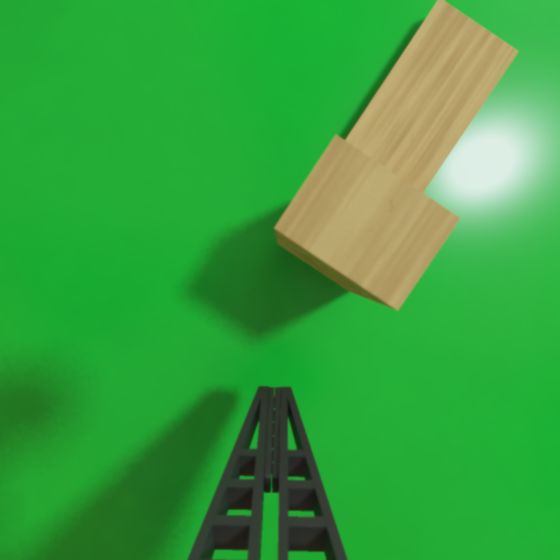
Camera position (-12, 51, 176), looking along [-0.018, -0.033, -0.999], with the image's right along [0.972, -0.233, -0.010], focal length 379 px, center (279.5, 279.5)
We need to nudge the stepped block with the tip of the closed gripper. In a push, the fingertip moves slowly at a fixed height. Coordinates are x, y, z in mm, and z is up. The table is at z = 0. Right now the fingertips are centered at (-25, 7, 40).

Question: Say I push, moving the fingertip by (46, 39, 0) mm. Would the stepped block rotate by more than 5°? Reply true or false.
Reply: true

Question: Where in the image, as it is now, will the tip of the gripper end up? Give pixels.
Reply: (375, 258)

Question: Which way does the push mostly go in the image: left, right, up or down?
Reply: up

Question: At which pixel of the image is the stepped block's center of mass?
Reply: (370, 191)

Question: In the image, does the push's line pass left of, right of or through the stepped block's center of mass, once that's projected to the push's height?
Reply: Right of it
